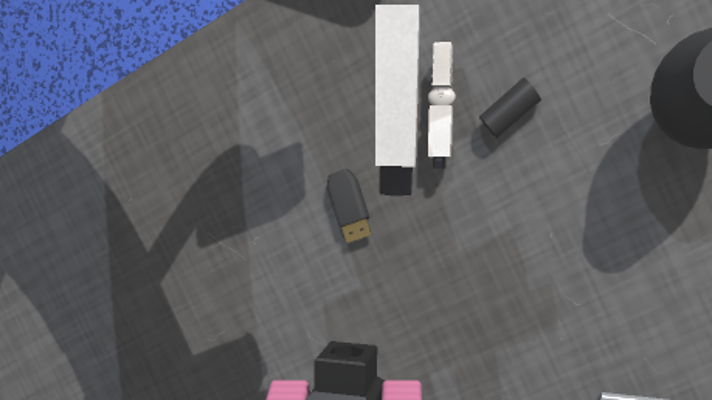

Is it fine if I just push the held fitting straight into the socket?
No. Swing the held fitting's tail end 5° away from the camera, pivoting on its tip. Roll it 8° clockwise, as seen from its tail end. Shift the held fitting 8.3 mm left and 1.0 mm toward the camera. Then guide it straight in.
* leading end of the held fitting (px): (395, 192)
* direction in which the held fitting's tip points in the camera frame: [-0.01, 0.92, 0.39]
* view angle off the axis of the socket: 70°
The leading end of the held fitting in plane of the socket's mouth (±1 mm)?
no
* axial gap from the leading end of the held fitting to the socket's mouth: 30.2 mm
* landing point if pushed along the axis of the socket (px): (390, 350)
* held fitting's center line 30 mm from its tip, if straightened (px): (402, 9)
